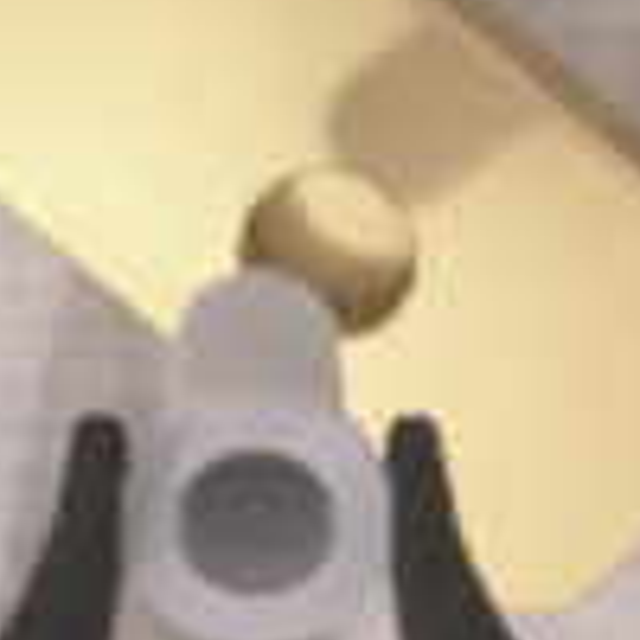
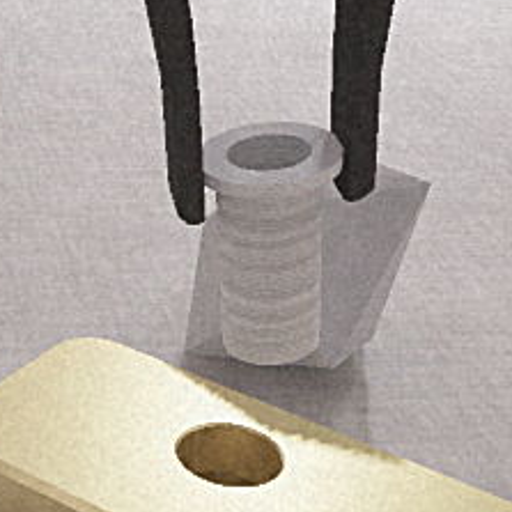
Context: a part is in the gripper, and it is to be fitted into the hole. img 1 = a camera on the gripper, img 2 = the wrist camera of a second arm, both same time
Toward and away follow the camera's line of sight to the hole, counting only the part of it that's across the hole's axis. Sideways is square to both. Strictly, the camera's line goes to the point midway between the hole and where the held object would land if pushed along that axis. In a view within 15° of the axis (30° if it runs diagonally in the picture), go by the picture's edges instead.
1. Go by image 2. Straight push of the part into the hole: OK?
No. Tilt the part's back end 10 degrees right and 5 degrees to the far side, pivoting on its tip. Shift the part 2.9 mm left. Then push it straight in.
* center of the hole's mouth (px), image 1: (326,257)
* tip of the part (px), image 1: (255,347)
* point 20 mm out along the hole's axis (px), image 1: (292,344)
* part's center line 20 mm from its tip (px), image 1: (255,454)
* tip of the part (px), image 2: (270,337)
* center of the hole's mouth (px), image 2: (229,453)
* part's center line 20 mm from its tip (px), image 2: (269,221)
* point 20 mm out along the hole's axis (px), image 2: (249,351)
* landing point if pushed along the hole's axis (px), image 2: (246,457)
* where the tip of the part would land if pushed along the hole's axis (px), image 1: (299,247)
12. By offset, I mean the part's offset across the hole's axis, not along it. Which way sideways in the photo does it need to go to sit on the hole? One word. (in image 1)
right
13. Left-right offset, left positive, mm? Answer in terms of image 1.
2.9 mm
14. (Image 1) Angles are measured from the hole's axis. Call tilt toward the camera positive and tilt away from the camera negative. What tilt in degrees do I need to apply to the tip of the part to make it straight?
+6°
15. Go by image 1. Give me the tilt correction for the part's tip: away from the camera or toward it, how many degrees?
Toward the camera, 6°
